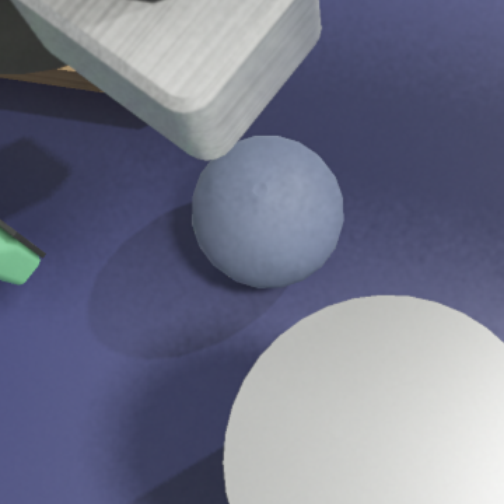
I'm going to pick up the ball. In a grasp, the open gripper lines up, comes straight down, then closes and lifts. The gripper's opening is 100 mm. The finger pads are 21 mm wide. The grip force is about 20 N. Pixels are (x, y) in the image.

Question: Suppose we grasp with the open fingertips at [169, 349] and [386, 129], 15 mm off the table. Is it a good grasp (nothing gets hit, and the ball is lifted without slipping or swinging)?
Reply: Yes.
